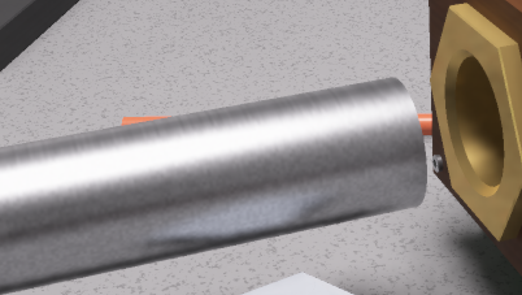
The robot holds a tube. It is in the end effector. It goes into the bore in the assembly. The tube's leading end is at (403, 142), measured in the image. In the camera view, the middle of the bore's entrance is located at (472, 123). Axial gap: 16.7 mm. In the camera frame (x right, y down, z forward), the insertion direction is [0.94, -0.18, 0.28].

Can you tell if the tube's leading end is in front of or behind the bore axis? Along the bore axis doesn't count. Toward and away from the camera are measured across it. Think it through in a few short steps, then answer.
Leading end at (403, 142), bore at (472, 123)
Gap along the axis ≈ 16.7 mm
Pushed straight in, it lands at (468, 129)
Its miss has a component of 5.9 px away from the viewer
Scale that way ≈ 1.47 px/mm
Offset = 5.9 / 1.47 = 4.0 mm
Answer: Behind
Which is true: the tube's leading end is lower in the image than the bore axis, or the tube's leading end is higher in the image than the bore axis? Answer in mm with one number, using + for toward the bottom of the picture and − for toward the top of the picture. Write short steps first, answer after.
Leading end at (403, 142), bore at (472, 123)
Gap along the axis ≈ 16.7 mm
Pushed straight in, it lands at (468, 129)
Its miss has a component of 5.0 px toward the bottom of the picture
Scale that way ≈ 4.18 px/mm
Offset = 5.0 / 4.18 = 1.2 mm
Answer: 1.2
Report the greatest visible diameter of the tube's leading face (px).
132
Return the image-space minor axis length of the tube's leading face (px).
39
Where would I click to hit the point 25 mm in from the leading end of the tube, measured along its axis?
(301, 161)
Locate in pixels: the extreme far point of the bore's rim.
(451, 127)
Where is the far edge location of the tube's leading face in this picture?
(384, 145)
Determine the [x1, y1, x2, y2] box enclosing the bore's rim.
[447, 58, 500, 188]
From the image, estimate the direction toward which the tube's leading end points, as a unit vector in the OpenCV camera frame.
[0.94, -0.18, 0.28]
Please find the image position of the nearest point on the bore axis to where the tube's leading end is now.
(407, 136)
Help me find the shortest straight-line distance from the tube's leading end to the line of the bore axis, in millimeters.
4.2
